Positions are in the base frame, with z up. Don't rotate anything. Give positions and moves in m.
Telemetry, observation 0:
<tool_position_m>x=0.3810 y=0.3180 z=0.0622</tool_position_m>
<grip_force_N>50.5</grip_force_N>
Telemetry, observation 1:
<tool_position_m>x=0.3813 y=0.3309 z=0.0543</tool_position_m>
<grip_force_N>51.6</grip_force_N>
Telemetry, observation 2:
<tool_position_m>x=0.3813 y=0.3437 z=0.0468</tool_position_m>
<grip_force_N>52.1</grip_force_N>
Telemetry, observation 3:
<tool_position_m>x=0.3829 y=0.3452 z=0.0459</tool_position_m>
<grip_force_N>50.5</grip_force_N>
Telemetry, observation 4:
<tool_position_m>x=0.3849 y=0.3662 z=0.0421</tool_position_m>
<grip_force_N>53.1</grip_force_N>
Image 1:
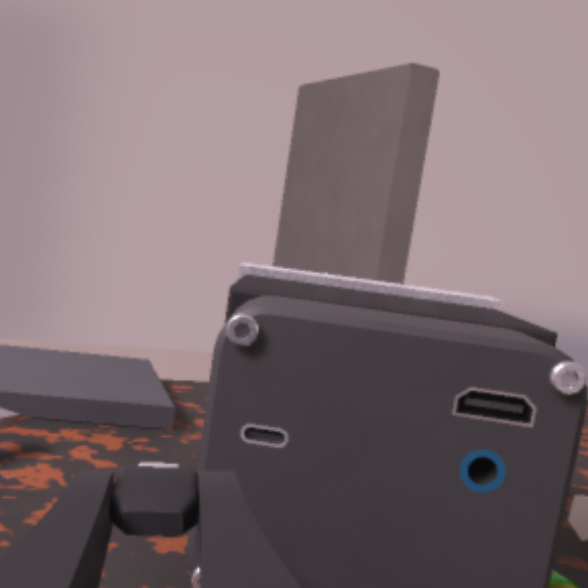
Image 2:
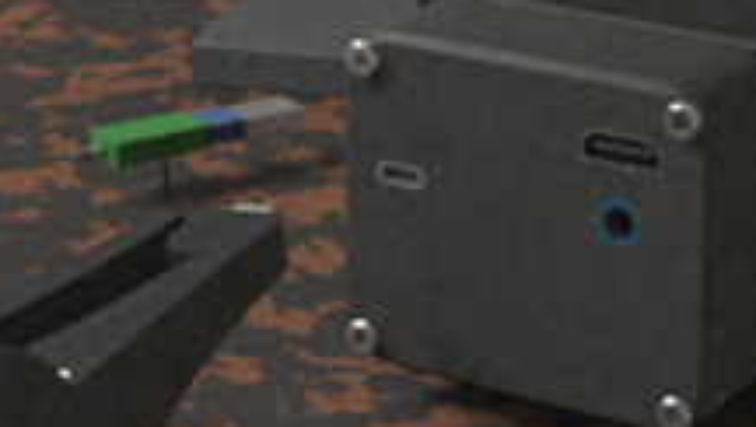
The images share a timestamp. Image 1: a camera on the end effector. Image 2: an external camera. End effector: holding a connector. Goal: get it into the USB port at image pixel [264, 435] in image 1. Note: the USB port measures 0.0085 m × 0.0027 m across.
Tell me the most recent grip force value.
53.1 N
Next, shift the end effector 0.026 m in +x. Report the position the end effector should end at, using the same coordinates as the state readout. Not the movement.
x=0.4109 y=0.3662 z=0.0421
